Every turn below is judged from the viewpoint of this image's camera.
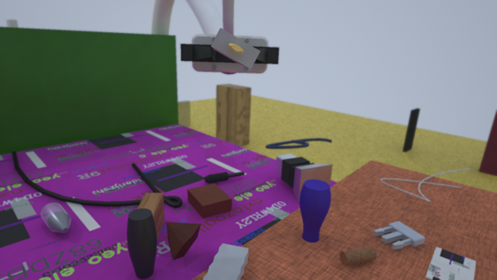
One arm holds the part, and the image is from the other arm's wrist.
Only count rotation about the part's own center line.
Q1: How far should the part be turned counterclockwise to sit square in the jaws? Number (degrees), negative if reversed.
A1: 27
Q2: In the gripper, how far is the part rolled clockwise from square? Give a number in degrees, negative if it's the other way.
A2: 27
